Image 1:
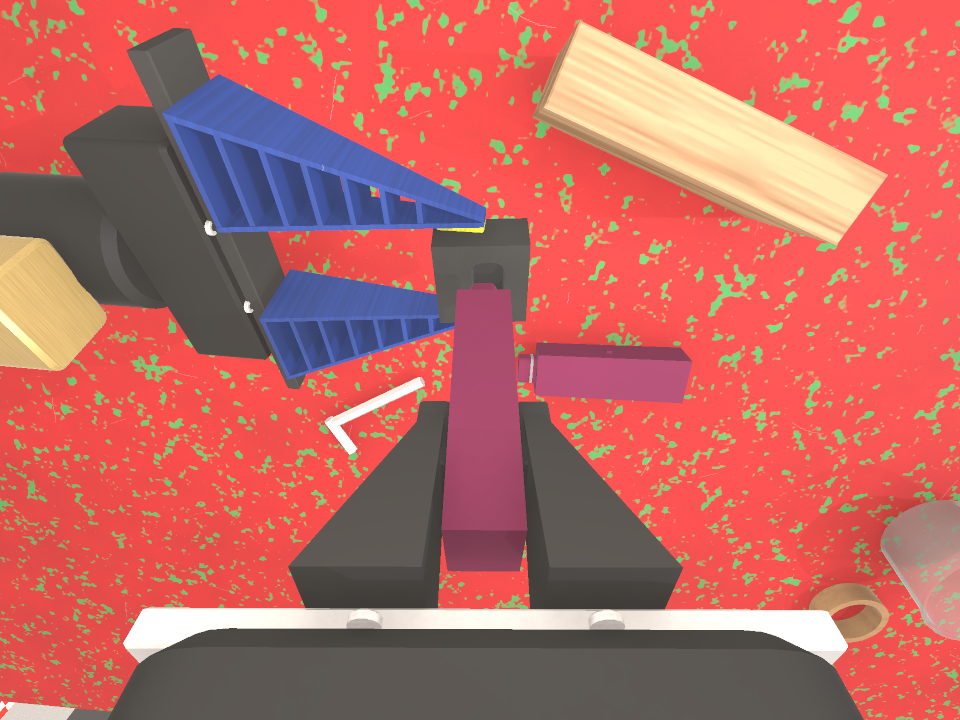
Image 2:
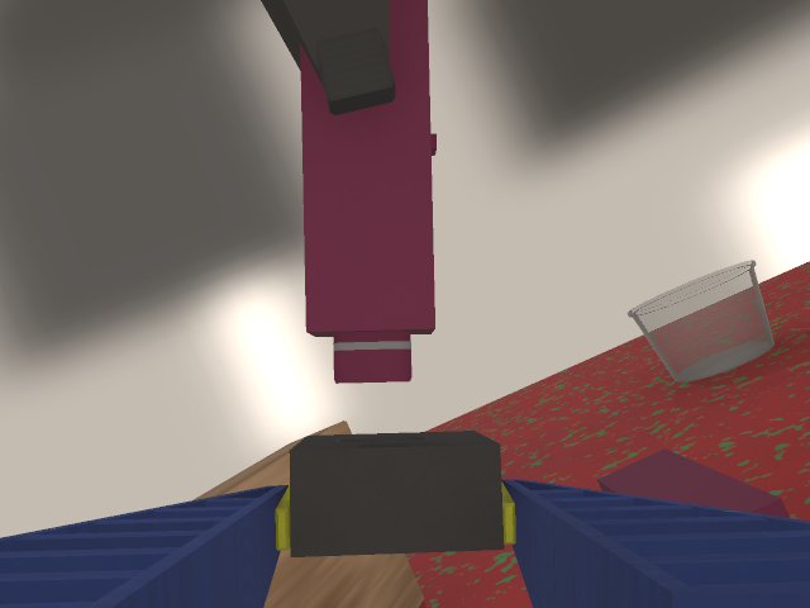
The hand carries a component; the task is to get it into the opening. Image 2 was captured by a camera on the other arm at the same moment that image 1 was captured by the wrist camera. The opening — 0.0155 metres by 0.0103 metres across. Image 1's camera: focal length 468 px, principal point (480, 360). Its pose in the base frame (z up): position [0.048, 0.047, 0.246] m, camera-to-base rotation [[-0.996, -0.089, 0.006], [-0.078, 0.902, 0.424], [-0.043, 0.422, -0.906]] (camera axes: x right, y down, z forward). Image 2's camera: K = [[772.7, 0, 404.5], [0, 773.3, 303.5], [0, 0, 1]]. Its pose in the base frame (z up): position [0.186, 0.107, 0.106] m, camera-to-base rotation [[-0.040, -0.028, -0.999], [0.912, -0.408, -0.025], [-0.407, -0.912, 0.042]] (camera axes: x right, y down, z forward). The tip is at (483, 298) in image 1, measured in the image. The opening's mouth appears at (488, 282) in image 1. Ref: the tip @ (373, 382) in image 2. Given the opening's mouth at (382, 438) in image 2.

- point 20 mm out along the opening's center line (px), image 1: (488, 323)
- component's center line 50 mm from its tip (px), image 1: (483, 429)
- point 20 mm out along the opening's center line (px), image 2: (379, 326)
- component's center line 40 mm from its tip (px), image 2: (368, 160)
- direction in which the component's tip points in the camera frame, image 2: [0.03, 1.00, -0.10]
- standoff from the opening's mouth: 10 mm
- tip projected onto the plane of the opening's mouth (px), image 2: (374, 439)
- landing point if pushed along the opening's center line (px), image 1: (483, 279)

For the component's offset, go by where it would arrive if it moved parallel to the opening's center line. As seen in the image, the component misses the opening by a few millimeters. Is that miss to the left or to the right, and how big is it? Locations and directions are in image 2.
To the left, 1 mm

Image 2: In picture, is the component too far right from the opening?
No

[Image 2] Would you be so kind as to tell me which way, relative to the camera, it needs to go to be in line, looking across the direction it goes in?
Away from the camera

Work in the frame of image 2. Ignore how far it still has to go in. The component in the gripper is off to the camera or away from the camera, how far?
To the camera, 2 mm.

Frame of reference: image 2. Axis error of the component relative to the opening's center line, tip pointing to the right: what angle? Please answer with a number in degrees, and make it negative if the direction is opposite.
0

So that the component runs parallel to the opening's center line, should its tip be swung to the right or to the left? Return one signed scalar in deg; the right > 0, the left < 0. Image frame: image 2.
0

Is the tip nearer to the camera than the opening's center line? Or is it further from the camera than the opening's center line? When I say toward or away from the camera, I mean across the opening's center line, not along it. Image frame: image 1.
nearer

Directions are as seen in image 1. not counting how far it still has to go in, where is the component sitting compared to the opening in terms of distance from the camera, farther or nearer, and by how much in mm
nearer, 1 mm
